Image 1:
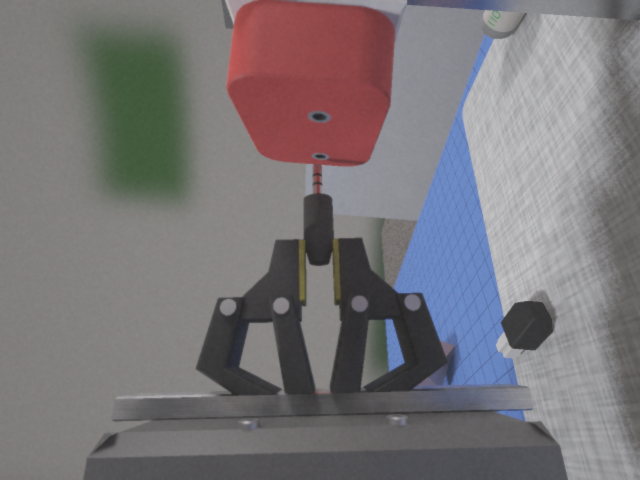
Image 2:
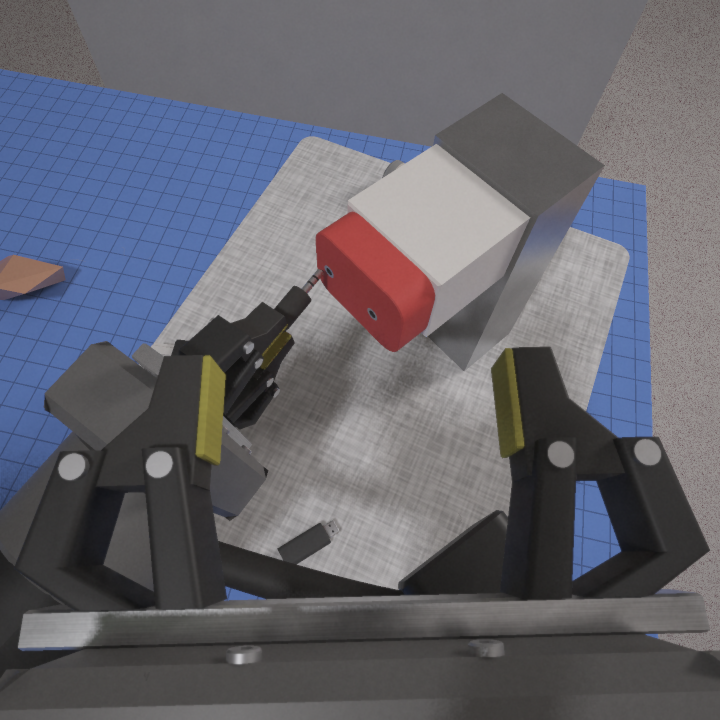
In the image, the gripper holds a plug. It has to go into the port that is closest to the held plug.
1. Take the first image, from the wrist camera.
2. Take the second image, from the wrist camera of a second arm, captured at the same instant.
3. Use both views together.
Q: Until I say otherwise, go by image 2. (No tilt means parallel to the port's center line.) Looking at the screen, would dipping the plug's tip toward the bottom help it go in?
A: Yes
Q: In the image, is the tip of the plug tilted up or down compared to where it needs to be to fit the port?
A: up
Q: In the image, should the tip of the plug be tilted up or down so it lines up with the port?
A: down
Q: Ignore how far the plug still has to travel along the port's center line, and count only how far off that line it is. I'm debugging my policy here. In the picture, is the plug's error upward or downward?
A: Upward
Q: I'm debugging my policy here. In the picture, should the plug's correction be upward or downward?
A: Downward
